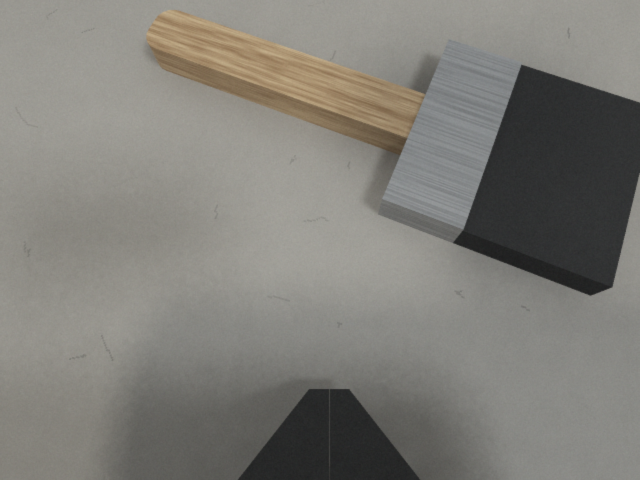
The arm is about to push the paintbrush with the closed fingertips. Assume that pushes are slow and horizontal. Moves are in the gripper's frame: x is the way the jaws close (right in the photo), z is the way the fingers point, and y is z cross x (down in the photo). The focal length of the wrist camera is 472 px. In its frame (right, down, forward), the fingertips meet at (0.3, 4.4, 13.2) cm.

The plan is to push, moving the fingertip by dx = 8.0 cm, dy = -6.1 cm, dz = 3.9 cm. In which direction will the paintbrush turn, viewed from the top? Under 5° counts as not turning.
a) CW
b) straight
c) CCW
c

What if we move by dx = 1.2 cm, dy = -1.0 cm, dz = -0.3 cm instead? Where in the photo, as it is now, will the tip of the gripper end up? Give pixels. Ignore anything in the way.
(375, 370)
